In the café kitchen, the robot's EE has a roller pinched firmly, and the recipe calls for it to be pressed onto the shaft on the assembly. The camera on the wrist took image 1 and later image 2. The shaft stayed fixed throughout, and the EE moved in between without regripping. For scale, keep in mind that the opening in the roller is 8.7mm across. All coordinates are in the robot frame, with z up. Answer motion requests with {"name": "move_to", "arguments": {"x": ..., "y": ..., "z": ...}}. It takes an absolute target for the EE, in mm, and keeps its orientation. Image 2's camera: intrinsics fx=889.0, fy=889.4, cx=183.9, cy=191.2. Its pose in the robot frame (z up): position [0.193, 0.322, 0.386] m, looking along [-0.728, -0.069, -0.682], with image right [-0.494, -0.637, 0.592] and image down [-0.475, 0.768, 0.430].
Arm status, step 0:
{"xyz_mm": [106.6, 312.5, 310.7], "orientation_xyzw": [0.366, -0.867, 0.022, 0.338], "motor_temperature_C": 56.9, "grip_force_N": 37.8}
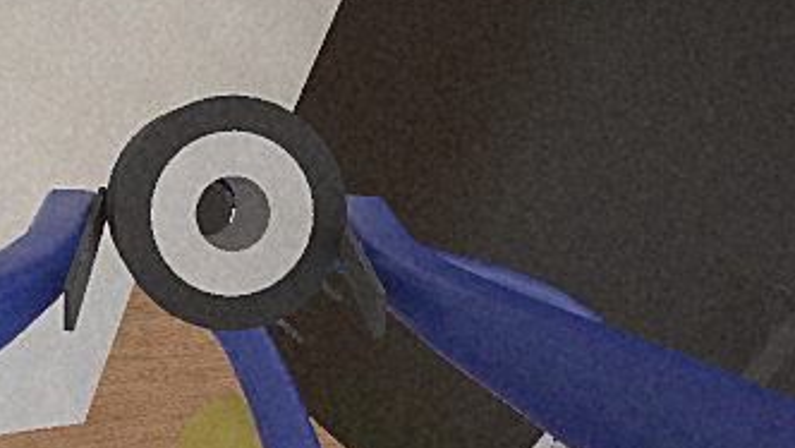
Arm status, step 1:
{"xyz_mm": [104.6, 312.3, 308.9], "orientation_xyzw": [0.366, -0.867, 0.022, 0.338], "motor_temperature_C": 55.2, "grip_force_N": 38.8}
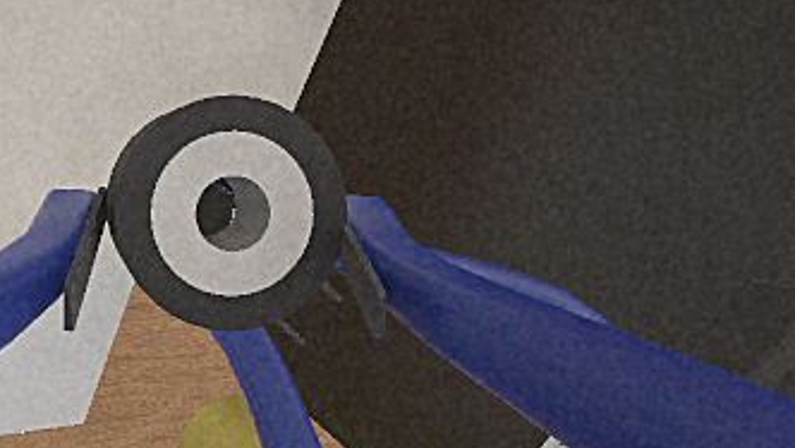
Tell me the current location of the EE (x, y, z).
[104.6, 312.3, 308.9]
